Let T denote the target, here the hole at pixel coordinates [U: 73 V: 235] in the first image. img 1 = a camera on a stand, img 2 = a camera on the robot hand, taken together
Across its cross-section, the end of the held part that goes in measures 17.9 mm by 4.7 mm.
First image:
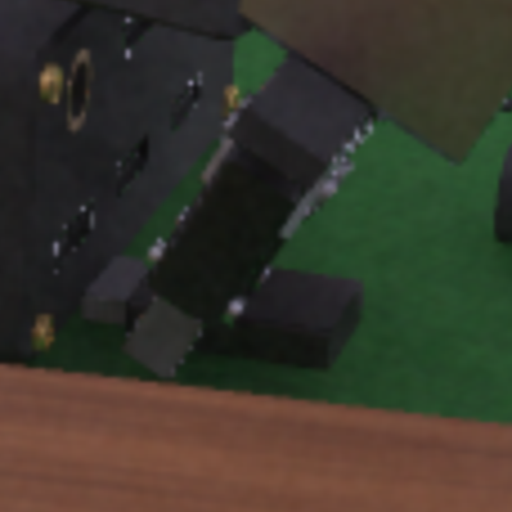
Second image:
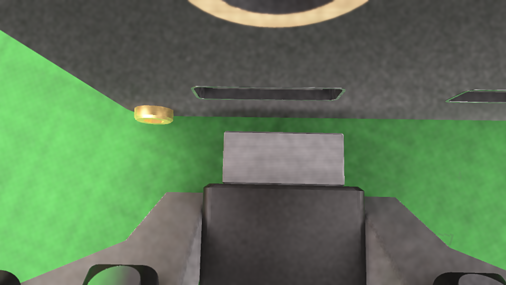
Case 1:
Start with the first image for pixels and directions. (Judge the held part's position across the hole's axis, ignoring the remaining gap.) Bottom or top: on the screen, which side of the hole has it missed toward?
bottom
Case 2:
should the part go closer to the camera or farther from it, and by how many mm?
closer to the camera, 6.2 mm
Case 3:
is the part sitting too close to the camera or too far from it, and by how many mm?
too far from the camera, 6.2 mm
